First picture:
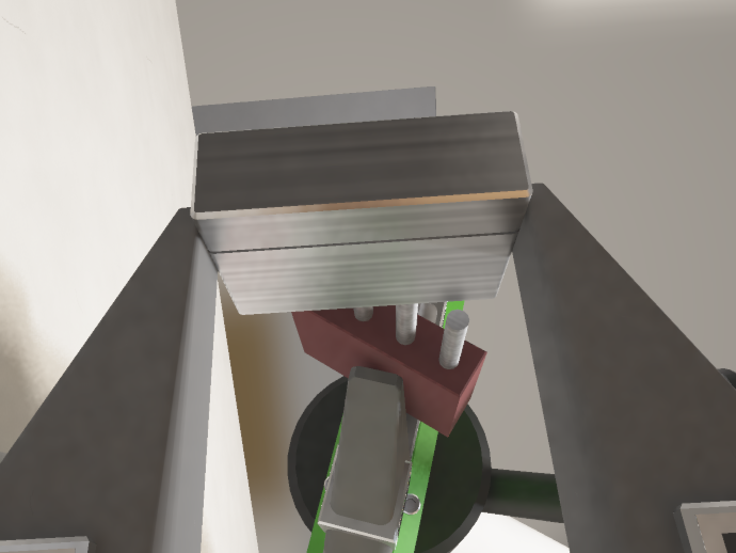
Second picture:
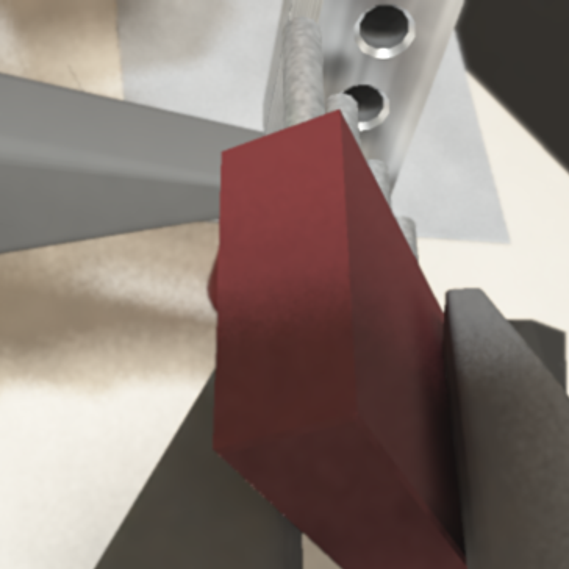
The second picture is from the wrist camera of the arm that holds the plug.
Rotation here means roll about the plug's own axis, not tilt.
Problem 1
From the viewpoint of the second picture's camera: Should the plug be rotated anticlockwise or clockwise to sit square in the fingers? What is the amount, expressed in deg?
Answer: Clockwise, 19°

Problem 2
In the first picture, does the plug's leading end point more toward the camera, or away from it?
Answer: Toward

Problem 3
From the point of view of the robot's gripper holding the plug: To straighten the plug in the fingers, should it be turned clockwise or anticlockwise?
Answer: Clockwise

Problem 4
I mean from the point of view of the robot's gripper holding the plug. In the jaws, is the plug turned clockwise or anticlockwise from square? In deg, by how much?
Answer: Anticlockwise, 19°

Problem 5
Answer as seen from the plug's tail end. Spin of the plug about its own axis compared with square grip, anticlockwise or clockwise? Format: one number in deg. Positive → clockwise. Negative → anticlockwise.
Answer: -19
